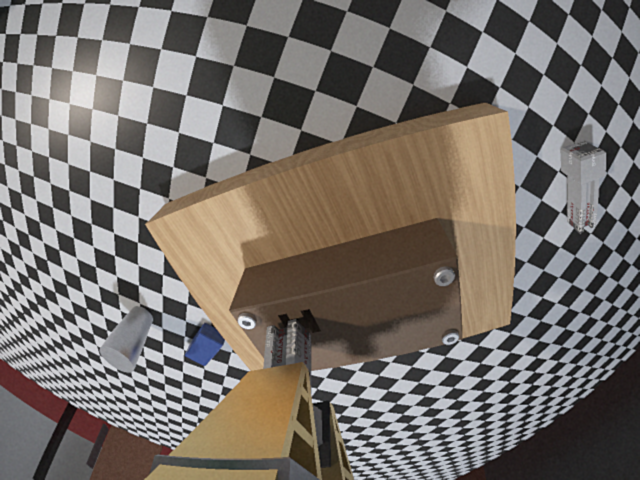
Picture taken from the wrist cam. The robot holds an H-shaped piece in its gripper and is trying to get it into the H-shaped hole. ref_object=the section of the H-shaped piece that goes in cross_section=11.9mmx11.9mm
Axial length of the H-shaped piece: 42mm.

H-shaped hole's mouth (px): (299, 323)
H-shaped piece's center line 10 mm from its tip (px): (288, 353)
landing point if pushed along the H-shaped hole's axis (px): (289, 327)
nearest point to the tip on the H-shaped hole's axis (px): (299, 325)

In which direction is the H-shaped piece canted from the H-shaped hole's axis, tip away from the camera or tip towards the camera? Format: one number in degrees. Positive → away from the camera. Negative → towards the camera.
-8.2

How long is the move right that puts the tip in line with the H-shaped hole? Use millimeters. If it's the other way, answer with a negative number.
3.4

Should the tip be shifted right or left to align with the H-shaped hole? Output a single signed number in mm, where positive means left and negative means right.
-3.4

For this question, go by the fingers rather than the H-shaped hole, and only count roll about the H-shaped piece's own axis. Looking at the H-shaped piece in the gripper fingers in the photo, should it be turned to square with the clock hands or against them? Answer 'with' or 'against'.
with

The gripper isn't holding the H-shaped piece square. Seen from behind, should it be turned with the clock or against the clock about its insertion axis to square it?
It should be turned with the clock.

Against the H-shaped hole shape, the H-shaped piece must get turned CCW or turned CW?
CW

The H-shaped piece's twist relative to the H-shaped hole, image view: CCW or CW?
CCW

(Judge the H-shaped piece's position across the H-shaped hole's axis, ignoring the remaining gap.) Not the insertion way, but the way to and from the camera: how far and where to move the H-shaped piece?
3.1 mm closer to the camera

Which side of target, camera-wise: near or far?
Far.

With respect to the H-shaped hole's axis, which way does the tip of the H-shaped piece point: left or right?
left

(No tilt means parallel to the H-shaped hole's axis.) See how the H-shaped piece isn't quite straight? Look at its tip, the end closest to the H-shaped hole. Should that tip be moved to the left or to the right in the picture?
Right

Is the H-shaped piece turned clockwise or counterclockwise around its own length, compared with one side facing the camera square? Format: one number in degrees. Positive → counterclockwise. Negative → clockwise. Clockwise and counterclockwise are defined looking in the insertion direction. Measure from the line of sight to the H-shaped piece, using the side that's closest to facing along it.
31.0
